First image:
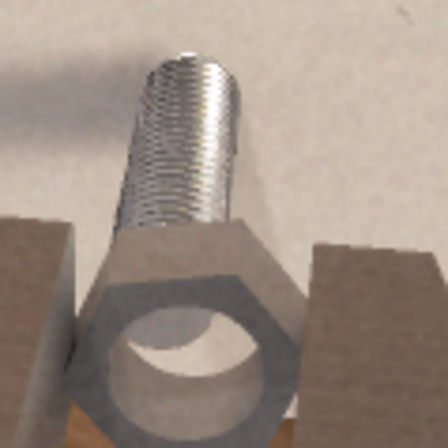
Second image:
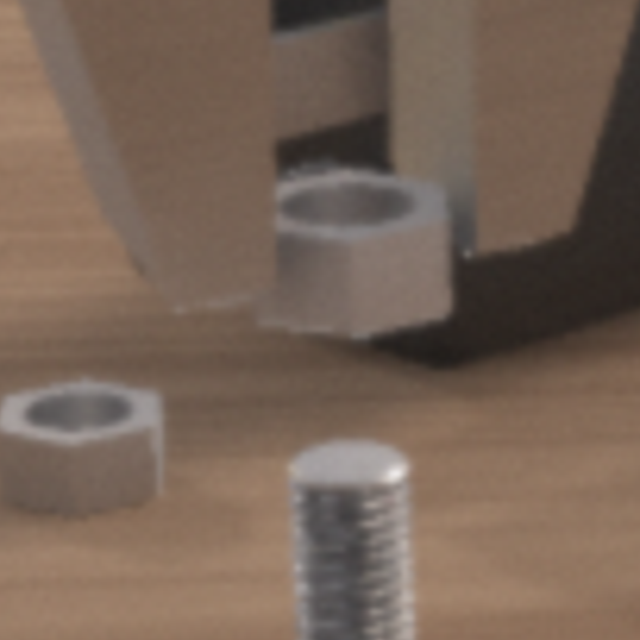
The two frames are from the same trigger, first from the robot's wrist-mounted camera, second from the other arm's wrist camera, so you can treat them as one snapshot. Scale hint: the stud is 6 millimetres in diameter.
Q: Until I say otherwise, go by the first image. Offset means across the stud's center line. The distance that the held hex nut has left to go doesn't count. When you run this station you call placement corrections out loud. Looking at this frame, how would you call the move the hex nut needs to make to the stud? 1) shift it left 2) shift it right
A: 1

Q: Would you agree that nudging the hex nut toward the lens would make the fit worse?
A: Yes
